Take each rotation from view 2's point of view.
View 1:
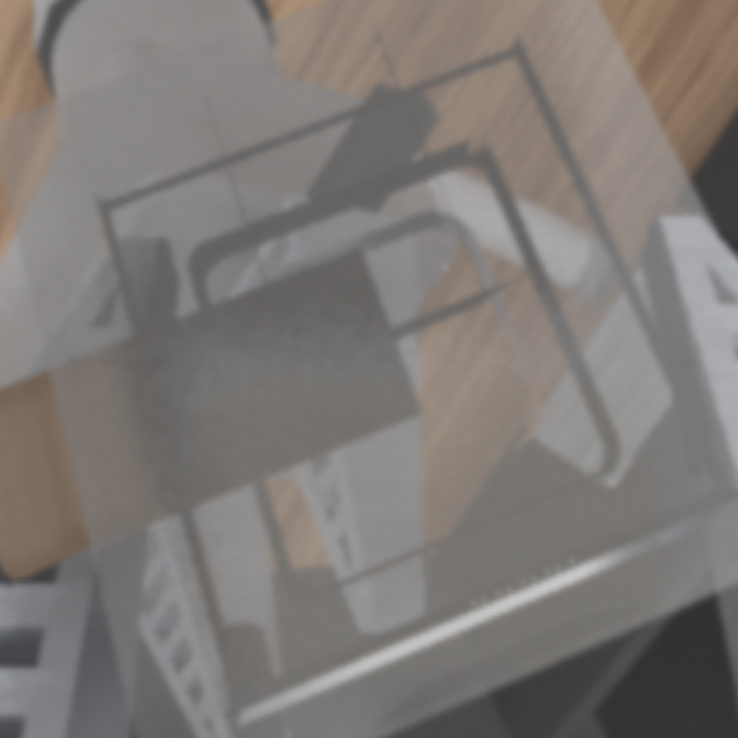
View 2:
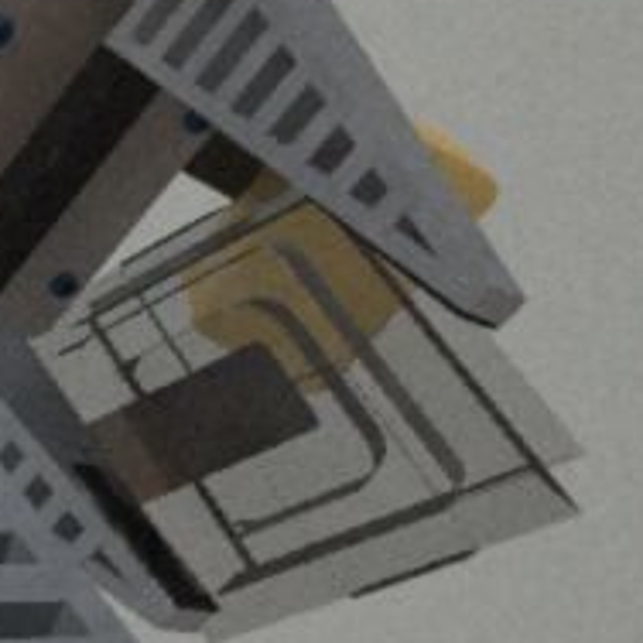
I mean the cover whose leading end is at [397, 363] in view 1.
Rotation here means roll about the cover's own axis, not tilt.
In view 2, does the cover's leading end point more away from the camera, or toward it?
Toward
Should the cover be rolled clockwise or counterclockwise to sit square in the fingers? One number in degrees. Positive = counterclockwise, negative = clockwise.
19
